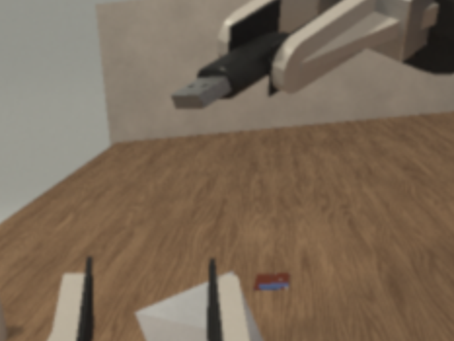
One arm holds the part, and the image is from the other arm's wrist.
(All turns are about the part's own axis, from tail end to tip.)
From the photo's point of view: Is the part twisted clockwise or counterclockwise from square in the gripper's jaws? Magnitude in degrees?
Counterclockwise, 28°
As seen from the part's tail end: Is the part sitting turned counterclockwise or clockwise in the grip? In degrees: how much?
Clockwise, 28°
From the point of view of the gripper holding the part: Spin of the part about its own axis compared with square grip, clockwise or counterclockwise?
Clockwise
